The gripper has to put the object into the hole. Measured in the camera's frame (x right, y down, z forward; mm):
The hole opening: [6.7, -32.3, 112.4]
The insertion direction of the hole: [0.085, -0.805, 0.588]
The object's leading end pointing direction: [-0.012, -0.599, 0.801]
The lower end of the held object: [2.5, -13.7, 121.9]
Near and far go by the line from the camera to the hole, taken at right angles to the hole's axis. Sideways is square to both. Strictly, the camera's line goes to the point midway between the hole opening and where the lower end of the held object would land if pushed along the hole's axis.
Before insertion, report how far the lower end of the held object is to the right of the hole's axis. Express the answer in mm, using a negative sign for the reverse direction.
-2.7

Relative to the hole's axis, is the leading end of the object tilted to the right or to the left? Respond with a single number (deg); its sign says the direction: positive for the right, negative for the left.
-5

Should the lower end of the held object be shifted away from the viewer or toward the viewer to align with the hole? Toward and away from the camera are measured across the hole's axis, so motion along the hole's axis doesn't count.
Toward

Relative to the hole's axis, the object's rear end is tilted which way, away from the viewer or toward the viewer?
Toward
